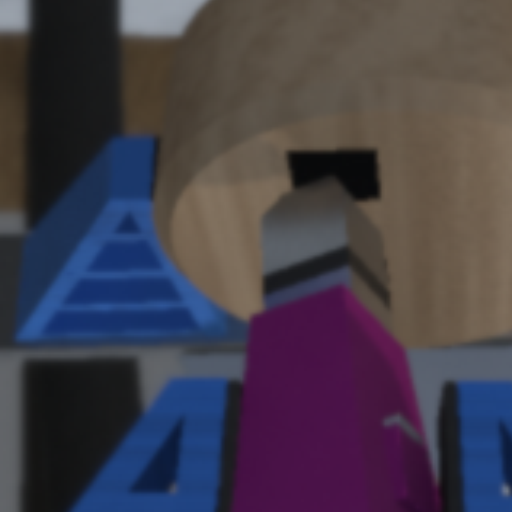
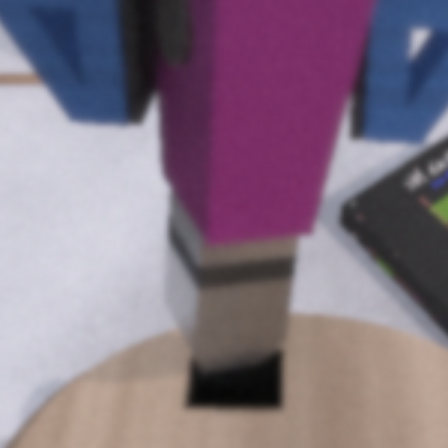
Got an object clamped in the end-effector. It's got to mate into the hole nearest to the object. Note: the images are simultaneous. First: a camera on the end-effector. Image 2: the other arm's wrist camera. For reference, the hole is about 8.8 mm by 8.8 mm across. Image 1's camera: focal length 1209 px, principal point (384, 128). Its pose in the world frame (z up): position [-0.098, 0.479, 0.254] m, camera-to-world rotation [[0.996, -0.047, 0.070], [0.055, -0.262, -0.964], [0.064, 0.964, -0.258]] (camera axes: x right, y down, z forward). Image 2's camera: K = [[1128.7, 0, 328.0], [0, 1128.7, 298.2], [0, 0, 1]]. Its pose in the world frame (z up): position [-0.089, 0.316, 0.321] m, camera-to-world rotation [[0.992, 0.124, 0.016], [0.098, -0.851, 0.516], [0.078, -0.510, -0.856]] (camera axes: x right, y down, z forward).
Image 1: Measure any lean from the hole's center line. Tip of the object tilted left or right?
Left
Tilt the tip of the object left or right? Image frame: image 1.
Right
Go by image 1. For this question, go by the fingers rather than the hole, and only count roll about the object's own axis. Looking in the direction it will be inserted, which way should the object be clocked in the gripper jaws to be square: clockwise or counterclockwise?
Clockwise
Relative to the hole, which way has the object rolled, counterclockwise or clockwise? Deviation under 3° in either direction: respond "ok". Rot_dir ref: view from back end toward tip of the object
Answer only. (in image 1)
Counterclockwise
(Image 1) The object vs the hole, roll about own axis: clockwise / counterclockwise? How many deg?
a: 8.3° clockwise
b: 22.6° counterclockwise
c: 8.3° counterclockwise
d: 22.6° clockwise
b
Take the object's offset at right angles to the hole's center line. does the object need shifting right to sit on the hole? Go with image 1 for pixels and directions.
yes
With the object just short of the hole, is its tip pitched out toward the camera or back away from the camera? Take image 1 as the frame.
Back away from the camera
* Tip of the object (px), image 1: (320, 199)
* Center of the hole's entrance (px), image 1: (334, 176)
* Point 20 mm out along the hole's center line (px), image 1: (330, 360)
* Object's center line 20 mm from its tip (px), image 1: (333, 381)
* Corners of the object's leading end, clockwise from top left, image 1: (282, 194), (332, 175), (358, 205), (309, 223)
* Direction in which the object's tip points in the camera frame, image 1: [-0.09, -0.74, 0.66]
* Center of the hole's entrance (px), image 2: (235, 378)
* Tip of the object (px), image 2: (221, 350)
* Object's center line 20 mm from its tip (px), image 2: (239, 150)
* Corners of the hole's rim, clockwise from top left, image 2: (191, 347), (284, 348), (282, 411), (183, 409)
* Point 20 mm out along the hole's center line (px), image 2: (232, 190)
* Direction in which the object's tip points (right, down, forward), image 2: [-0.12, 0.84, 0.53]
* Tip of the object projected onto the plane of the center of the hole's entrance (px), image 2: (222, 375)
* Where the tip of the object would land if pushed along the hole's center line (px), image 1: (321, 174)
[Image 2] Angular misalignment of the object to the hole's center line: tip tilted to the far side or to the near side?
Near side
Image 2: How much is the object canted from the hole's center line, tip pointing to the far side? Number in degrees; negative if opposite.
-3.3
